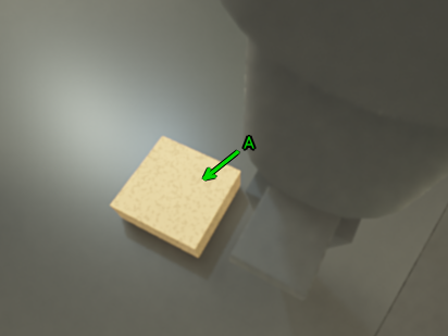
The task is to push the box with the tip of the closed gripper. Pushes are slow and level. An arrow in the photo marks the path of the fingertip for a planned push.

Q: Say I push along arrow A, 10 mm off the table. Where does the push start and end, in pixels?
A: From (237, 152) to (204, 178)

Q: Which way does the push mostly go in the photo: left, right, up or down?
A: left

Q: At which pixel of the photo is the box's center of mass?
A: (179, 194)

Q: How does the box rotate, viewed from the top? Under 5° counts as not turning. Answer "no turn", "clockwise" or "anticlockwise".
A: no turn
